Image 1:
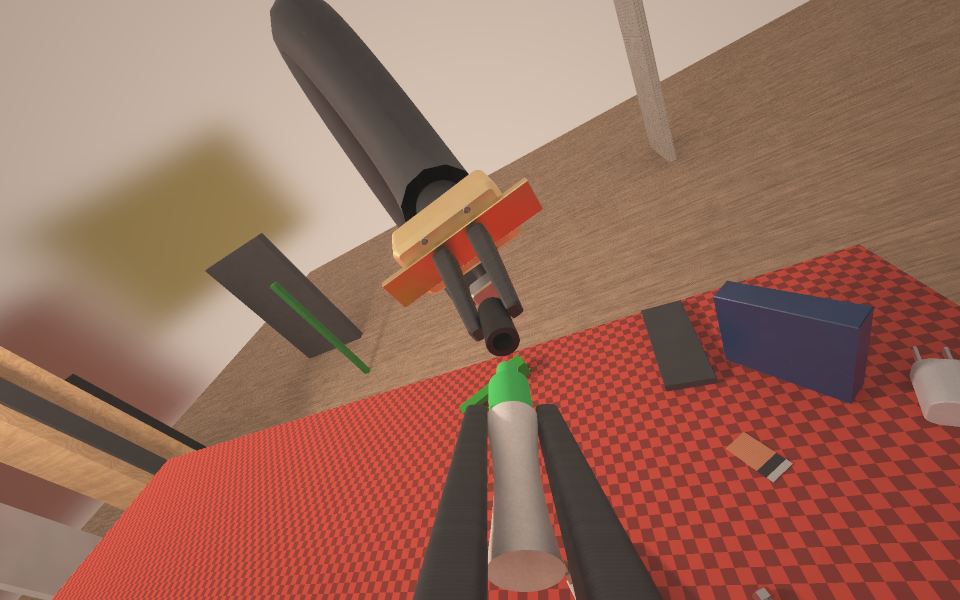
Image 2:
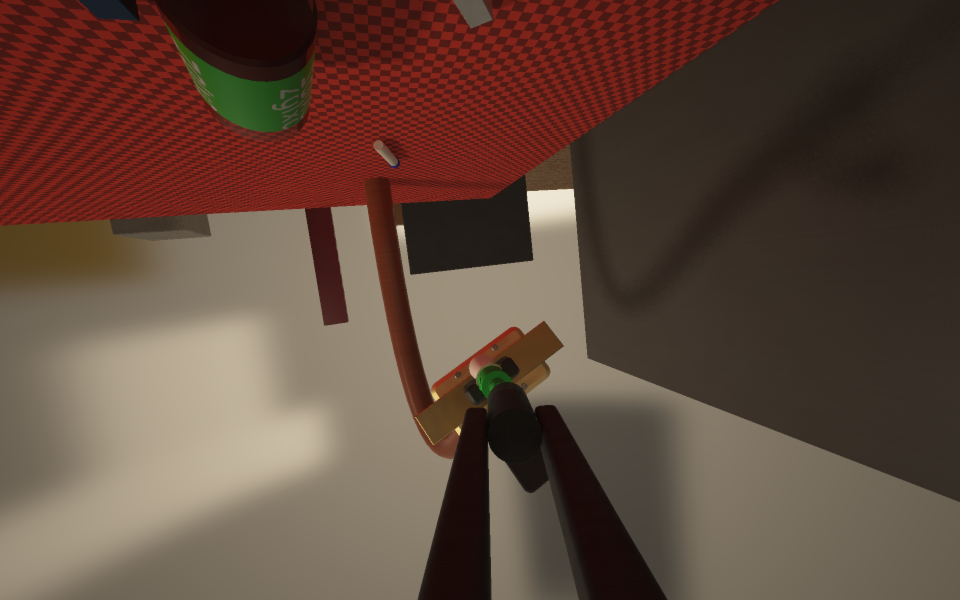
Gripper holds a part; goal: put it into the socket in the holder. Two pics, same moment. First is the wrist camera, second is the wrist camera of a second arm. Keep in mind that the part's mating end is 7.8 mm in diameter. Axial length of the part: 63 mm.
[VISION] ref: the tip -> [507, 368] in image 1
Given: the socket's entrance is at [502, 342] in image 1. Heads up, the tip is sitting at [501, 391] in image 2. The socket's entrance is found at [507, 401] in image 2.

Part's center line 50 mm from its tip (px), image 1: [519, 505]
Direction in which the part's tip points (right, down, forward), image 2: [0.12, -0.04, -0.99]
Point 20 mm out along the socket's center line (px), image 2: [504, 388]
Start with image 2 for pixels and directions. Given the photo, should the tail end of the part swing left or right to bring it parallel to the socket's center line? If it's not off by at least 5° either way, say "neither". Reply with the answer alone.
Right
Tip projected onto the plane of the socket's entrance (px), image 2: [503, 404]
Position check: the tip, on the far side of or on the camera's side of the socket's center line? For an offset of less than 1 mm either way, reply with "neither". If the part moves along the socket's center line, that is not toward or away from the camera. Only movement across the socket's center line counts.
neither
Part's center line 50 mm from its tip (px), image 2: [485, 371]
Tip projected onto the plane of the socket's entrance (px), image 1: [498, 342]
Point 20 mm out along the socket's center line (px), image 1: [512, 370]
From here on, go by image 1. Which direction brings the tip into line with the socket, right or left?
Right
